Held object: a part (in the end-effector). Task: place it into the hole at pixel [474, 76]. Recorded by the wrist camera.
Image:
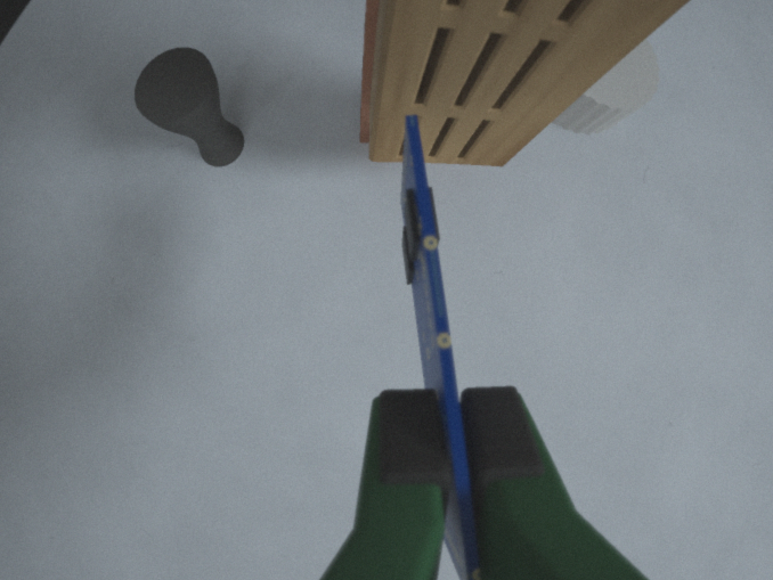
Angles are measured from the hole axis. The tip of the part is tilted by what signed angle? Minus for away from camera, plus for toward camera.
-11°
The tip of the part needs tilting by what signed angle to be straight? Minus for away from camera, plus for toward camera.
+11°
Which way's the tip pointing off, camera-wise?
Away from the camera.
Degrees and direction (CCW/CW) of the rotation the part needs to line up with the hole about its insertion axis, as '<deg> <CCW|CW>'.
3 CW
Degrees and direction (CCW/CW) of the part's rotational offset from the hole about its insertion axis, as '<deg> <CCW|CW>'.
3 CCW
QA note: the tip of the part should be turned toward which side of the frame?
Right
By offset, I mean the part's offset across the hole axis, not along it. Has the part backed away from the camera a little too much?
No
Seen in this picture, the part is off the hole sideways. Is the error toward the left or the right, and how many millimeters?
Toward the left, 12.1 mm
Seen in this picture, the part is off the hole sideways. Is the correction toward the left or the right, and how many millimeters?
Toward the right, 12.1 mm
